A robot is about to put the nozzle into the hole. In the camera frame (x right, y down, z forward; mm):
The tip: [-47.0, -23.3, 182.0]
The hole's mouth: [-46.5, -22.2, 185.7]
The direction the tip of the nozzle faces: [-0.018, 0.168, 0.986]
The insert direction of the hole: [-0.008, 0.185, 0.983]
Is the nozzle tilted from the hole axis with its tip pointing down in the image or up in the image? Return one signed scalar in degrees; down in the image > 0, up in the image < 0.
-1

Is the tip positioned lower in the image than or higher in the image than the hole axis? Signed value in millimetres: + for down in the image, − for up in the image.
-0.4

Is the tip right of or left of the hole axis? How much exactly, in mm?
Left, 0.5 mm

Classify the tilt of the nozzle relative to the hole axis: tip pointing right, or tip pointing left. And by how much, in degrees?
Left, 1 degree
